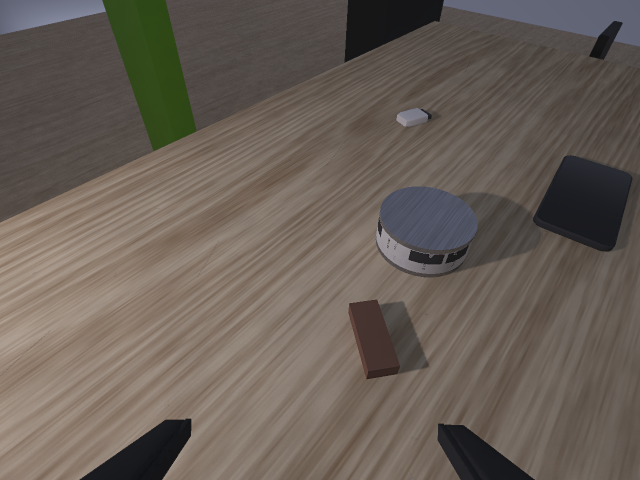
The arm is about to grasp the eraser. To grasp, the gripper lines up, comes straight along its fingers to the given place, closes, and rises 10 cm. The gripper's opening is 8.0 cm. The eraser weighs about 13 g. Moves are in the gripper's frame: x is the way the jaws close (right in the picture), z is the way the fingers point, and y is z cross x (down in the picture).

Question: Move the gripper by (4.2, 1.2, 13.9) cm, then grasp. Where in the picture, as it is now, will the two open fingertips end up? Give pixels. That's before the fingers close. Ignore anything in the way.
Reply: (320, 345) and (436, 347)

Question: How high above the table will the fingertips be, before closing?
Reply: 2.0 cm

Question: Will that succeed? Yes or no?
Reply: No

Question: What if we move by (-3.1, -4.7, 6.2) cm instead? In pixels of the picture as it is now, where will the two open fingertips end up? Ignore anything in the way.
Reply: (172, 267) and (335, 270)

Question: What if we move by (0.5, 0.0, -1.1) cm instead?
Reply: (197, 445) and (466, 450)

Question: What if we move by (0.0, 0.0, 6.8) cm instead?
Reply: (237, 360) and (395, 363)

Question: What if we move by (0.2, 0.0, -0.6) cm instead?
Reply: (192, 436) and (450, 441)
